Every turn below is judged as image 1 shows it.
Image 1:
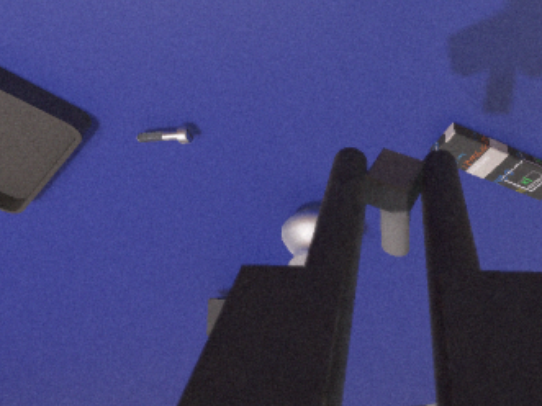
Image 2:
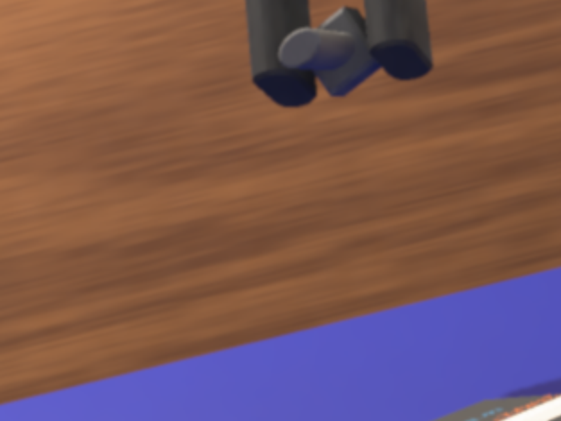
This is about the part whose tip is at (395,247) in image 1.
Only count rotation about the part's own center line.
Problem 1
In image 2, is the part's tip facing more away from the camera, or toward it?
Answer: toward
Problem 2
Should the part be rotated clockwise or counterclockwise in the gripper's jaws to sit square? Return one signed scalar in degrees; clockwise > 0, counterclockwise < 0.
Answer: -24
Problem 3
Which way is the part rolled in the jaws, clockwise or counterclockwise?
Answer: clockwise
